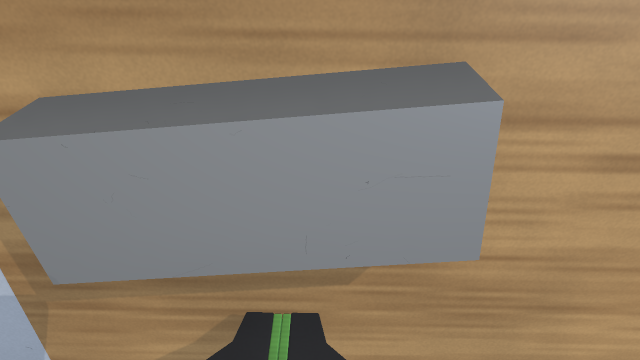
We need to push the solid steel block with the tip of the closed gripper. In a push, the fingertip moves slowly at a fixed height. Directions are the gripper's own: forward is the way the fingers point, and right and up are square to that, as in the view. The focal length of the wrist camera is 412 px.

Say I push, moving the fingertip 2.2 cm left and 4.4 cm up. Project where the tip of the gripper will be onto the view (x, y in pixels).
(170, 188)

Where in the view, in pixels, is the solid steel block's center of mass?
(253, 176)

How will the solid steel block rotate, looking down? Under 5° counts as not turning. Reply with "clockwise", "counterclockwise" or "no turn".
clockwise
